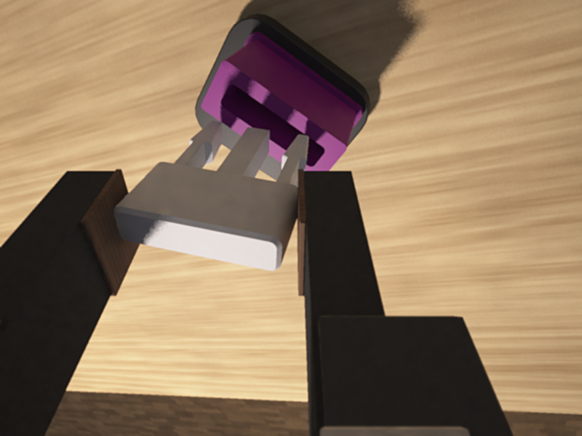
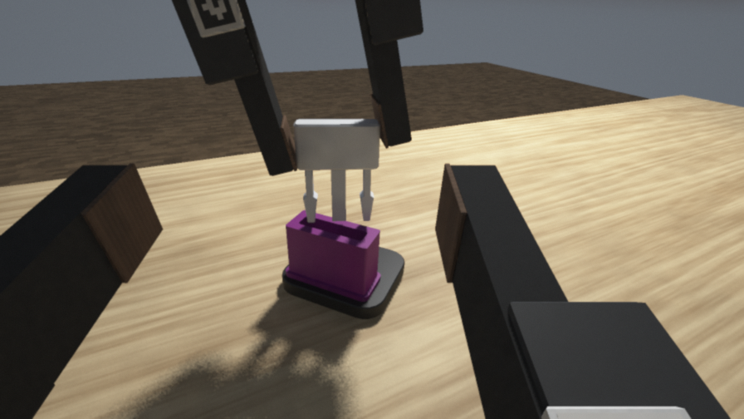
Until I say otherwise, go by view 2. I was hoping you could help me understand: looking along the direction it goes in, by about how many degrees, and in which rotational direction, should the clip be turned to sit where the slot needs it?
28° clockwise

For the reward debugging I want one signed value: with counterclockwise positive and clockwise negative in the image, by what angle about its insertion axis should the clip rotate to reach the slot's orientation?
-28°

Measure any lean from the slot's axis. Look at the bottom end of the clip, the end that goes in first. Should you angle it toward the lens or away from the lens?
away

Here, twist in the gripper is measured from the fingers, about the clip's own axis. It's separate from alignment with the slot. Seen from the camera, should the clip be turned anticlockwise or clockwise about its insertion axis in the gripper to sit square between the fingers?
Anticlockwise

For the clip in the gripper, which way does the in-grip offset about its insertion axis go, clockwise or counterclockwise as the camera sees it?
clockwise

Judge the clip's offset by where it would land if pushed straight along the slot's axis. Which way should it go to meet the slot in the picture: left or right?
Left

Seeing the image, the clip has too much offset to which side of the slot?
The right

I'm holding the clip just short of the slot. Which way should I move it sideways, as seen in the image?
Left.

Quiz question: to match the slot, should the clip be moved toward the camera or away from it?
Toward it
